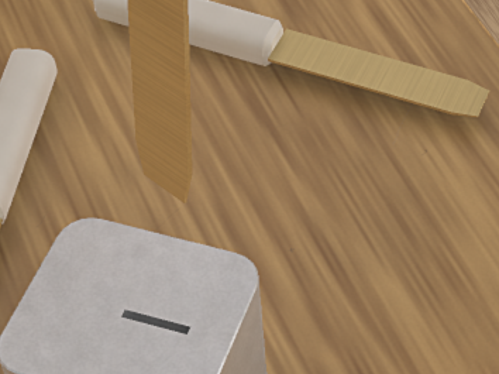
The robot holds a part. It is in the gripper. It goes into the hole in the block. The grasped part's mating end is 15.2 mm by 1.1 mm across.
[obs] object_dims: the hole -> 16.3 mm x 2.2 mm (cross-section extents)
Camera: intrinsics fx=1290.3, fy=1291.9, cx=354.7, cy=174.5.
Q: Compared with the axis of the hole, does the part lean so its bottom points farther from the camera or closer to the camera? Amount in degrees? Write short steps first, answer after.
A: If it were straight, the part would be seen about 40° from end-on
It's seen about 49° from end-on
Its top leans 49 - 40 = 9° farther from the camera, so its bottom points closer to the camera
Answer: 9° closer
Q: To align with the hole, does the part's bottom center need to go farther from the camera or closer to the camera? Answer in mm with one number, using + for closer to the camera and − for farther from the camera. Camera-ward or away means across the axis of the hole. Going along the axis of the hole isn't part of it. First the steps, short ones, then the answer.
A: Bottom at (164, 188), hole at (155, 321)
Gap along the axis ≈ 51.3 mm
Pushed straight in, it lands at (188, 332)
Its miss has a component of 16.2 px closer to the camera
Scale that way ≈ 3.63 px/mm
Offset = 16.2 / 3.63 = 4.5 mm
Answer: -4.5
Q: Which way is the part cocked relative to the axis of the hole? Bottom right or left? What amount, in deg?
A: 5° left
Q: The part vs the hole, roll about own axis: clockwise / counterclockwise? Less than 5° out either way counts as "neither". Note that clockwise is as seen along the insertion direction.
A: clockwise
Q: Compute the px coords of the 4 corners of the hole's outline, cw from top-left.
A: (125, 309), (190, 326), (187, 334), (121, 317)
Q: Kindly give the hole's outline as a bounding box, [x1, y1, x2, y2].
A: [121, 309, 190, 334]
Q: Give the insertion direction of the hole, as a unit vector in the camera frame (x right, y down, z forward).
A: [-0.01, 0.65, 0.76]
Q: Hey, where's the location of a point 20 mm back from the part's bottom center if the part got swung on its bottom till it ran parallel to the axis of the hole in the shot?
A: (153, 119)
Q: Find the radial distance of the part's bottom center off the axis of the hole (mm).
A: 8.2
